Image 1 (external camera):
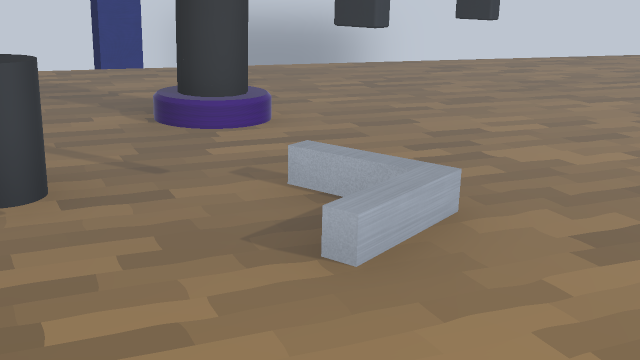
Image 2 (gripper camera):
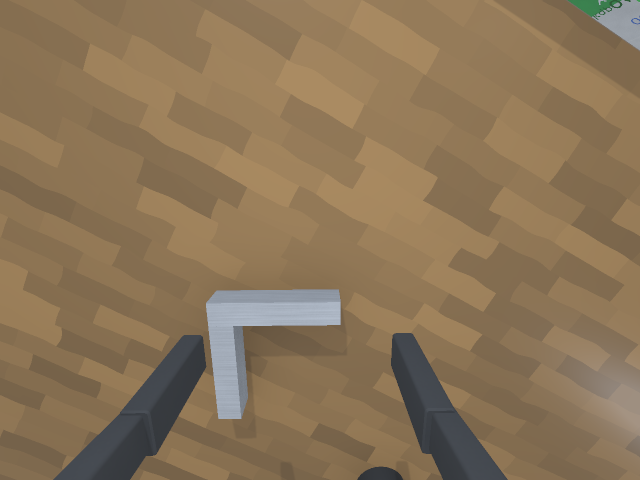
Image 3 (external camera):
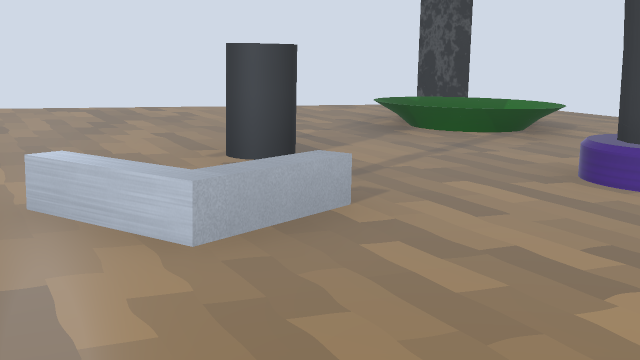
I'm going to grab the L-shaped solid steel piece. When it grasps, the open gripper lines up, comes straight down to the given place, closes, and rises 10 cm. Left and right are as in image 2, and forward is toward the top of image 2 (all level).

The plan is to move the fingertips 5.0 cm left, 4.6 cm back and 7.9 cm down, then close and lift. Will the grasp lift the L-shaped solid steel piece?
Yes
